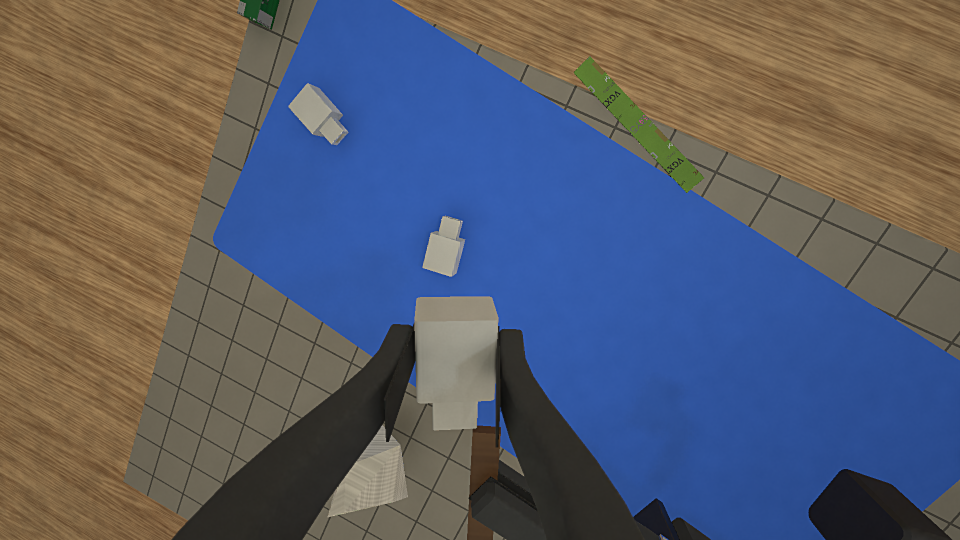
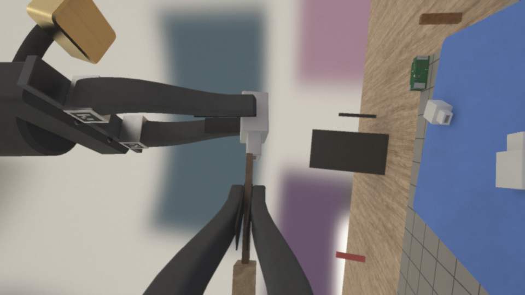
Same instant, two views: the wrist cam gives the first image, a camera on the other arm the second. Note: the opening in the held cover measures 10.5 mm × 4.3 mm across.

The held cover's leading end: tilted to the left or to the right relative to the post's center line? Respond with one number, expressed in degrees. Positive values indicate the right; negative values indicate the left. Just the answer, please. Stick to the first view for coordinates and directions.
+1.0
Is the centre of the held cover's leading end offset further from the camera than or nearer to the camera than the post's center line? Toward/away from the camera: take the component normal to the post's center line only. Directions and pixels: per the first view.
further
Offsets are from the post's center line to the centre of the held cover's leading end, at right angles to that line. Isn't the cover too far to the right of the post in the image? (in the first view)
No
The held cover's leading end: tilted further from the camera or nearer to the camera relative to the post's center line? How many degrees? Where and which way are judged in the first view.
further, 1.8°
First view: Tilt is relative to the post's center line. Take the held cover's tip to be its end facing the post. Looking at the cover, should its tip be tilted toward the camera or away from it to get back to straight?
toward
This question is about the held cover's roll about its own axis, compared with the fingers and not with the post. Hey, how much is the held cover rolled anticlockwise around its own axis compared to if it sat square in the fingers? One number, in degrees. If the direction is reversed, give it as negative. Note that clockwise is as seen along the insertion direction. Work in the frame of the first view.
+7.8
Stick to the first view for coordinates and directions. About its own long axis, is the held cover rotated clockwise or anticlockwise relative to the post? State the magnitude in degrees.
anticlockwise, 7.8°
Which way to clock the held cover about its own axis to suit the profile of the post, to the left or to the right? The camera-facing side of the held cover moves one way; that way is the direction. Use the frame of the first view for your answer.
left
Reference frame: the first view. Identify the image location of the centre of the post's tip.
[486, 429]
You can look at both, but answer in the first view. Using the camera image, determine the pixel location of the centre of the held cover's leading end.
[454, 421]
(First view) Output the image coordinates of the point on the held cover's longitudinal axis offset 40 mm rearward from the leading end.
[455, 321]
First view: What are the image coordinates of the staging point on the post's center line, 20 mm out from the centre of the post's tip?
[489, 380]
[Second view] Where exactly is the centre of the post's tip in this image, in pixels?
[250, 155]
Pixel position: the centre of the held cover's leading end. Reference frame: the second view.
[253, 157]
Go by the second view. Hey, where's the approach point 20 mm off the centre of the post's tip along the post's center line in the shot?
[251, 126]
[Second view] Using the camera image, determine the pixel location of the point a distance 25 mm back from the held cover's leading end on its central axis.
[253, 124]
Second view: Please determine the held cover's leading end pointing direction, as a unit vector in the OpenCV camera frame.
[0.01, 0.95, -0.32]
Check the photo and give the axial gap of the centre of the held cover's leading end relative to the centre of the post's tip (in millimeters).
1 mm
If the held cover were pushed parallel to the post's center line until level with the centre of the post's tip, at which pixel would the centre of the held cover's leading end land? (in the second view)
[253, 159]
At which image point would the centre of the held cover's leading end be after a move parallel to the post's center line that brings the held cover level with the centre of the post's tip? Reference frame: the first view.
[454, 424]
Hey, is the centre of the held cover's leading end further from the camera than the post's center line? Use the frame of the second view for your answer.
yes
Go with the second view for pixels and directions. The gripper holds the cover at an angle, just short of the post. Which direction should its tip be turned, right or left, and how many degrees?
Left, 1.7 degrees
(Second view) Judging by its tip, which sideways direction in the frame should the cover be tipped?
Left
